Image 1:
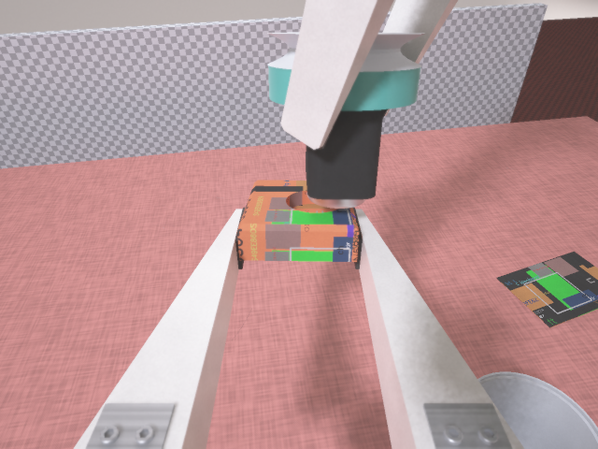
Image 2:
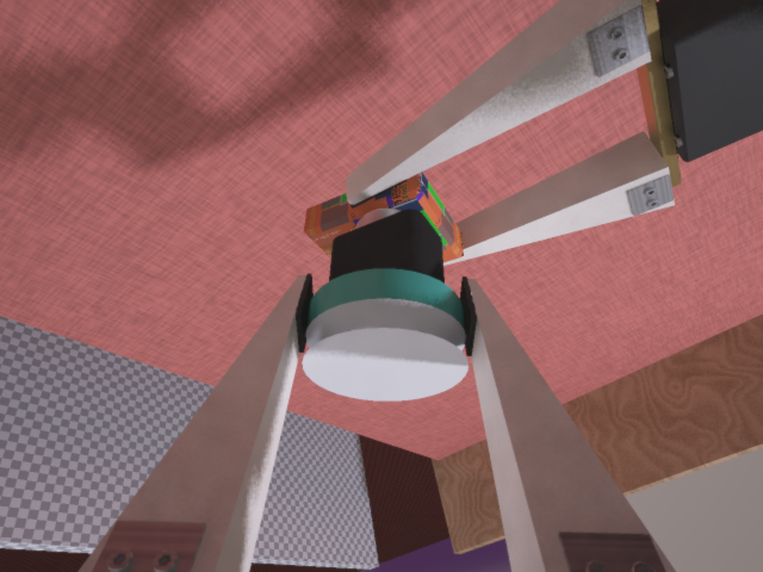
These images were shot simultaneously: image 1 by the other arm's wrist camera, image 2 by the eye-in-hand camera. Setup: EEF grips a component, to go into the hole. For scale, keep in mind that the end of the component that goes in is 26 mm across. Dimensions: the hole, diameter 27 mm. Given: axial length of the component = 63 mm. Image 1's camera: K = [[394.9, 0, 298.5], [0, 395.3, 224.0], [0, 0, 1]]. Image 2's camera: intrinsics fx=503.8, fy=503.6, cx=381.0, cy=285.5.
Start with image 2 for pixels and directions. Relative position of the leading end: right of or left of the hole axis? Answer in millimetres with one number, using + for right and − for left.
2.9

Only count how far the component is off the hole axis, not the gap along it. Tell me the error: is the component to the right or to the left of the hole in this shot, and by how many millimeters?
To the right, 2.9 millimeters

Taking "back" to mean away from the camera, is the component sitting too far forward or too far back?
too far forward

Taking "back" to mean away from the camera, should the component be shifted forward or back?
back

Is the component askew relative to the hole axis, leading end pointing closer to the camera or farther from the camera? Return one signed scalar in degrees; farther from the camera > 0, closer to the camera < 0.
0
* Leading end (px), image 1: (336, 196)
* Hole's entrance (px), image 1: (315, 200)
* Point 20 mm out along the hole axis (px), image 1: (316, 158)
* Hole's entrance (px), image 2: (380, 237)
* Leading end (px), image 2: (387, 229)
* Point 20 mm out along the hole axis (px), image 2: (378, 274)
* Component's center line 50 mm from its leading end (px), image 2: (385, 335)
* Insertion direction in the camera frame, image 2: [0.02, -0.82, 0.57]
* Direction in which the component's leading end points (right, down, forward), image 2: [0.02, -0.82, 0.57]
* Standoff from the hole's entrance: 5.5 mm
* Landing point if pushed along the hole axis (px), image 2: (387, 219)
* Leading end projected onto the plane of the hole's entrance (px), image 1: (336, 208)
